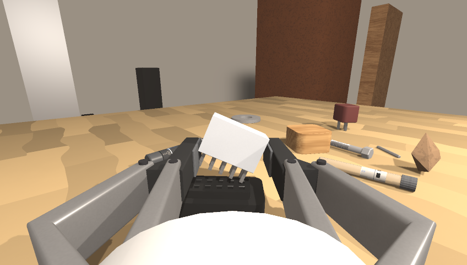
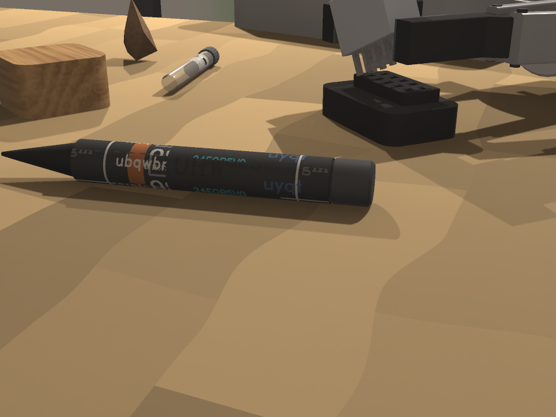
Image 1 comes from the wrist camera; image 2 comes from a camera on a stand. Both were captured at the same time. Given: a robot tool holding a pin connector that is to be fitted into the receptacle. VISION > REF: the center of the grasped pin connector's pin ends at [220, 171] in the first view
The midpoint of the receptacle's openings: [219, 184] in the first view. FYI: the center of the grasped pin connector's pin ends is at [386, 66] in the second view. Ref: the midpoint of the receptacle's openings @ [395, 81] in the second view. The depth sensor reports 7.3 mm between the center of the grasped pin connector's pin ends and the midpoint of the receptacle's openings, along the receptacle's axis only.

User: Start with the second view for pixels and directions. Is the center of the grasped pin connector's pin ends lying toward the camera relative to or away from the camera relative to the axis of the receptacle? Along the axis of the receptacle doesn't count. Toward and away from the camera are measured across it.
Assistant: Toward
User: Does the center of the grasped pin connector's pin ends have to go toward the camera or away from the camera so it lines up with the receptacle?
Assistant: Away
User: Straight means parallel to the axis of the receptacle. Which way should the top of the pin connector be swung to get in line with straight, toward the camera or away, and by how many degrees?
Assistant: Toward the camera, 16.9°
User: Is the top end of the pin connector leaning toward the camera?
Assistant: No
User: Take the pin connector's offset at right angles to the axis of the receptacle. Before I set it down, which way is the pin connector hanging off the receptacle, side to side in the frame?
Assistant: Left
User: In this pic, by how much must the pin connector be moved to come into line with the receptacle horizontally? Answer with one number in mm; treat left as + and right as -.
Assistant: -4.5 mm
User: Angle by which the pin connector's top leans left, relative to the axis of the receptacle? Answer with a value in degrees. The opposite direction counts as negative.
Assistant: +16.9
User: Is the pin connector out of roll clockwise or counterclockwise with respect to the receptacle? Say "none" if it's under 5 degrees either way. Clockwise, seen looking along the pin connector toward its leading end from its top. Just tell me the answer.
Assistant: none
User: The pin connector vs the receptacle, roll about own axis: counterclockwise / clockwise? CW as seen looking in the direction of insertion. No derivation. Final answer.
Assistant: Counterclockwise
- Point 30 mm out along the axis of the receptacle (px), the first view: [218, 144]
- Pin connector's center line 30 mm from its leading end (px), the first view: [236, 134]
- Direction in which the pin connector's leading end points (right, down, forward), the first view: [-0.40, 0.90, 0.18]
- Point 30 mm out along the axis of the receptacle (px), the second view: [399, 14]
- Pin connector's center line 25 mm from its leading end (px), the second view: [373, 12]
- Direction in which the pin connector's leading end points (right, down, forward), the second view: [0.24, 0.97, 0.06]
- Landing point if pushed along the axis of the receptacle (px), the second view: [385, 82]
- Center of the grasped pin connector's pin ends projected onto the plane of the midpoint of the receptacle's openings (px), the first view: [220, 180]
